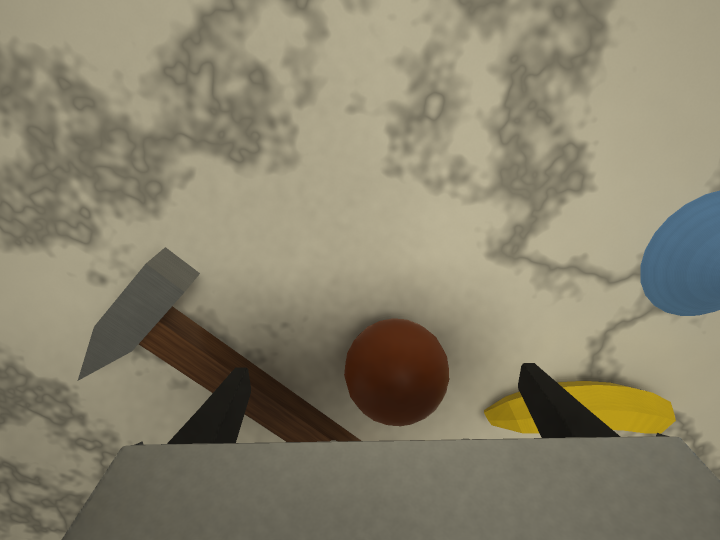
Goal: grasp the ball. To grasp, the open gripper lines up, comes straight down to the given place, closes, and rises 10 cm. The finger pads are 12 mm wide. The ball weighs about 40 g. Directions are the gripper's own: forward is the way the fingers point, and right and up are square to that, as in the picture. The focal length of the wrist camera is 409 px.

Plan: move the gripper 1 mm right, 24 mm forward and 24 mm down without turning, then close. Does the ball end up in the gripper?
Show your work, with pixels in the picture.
Open fingertips: (269, 387) and (496, 384)
Their height above the table: 31 mm
Way in: clear.
The fingers overlap it by 19 mm from their tips.
Width at the pads: 48 mm
Once gripped, the pads press on it about 10° from head-on.
Weight: about 40 g
Center of mass: (396, 370), 4 mm horizontally from the middle of where it's gripped
The pads can hold that.
Answer: Yes

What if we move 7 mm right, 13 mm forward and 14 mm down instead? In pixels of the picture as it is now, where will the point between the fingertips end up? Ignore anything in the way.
(397, 383)

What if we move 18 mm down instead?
(384, 411)

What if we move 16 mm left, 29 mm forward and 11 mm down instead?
(346, 356)
